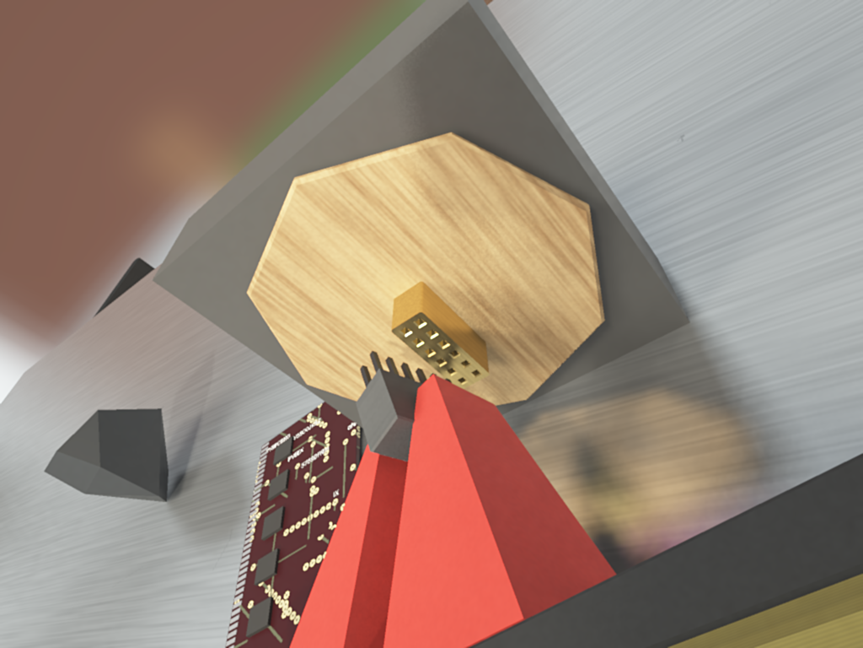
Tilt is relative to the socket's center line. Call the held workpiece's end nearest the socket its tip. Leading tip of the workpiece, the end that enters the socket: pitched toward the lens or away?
Away

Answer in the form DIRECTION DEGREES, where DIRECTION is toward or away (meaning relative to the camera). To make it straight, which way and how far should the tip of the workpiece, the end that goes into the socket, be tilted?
toward 8

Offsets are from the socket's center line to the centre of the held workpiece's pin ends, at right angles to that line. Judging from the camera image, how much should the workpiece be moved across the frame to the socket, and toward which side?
7 mm toward the right

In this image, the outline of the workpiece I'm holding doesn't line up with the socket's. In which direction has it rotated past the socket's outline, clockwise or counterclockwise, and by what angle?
Counterclockwise, 15°.

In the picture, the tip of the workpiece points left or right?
left

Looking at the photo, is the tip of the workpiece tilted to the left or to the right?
To the left.

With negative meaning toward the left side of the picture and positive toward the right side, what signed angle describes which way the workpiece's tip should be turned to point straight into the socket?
+17°

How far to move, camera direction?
3 mm toward the camera.

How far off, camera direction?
3 mm too far from the camera.

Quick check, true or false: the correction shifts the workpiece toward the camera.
True
